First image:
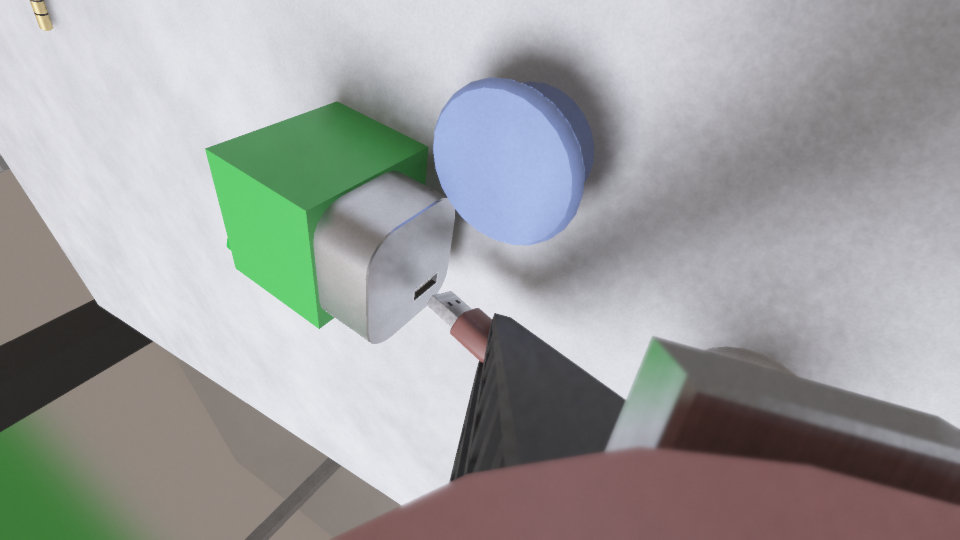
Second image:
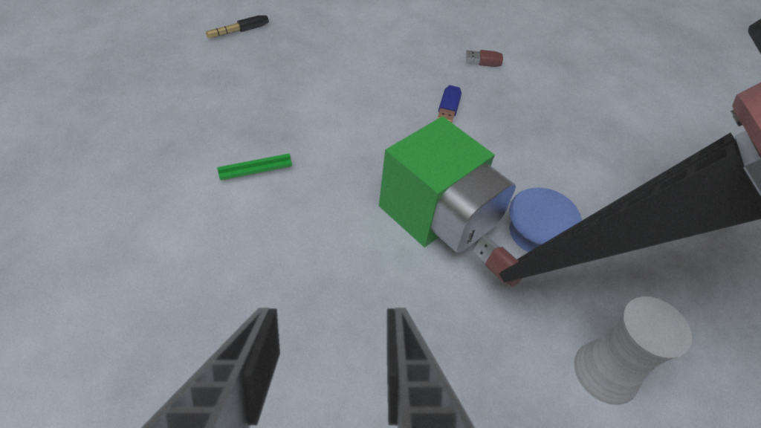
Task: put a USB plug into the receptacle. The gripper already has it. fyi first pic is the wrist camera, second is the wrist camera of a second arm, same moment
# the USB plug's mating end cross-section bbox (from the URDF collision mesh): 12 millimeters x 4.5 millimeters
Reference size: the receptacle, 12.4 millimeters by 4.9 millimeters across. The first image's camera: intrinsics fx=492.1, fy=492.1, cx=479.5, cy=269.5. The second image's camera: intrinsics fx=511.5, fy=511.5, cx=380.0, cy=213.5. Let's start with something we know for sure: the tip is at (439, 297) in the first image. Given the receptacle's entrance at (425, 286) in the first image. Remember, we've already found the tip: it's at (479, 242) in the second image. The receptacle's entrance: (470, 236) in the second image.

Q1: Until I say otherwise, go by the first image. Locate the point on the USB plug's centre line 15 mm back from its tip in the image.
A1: (470, 325)
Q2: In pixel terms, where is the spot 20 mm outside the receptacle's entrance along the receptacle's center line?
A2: (472, 315)
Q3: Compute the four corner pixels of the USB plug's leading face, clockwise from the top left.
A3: (432, 294), (451, 290), (444, 300), (426, 305)
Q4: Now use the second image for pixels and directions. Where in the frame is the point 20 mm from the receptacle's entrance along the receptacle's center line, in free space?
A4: (496, 258)
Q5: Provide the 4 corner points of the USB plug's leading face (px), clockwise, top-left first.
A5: (481, 235), (486, 234), (476, 250), (472, 251)
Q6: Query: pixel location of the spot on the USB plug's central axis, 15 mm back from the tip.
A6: (497, 259)
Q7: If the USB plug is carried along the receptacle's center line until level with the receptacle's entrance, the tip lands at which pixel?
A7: (471, 235)
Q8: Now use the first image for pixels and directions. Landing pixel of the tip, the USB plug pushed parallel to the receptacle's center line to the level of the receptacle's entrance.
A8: (424, 288)
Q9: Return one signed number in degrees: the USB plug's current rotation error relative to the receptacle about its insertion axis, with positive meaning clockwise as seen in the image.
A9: 28
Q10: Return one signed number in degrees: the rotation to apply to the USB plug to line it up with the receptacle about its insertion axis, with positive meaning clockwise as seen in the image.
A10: -28
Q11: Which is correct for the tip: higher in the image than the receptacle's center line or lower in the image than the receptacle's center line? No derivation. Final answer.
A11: lower
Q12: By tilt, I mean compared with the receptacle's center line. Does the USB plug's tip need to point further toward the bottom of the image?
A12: Yes
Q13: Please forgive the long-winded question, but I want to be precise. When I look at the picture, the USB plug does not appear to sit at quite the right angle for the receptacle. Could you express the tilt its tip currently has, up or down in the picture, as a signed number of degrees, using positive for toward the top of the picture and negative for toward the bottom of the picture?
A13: +9°
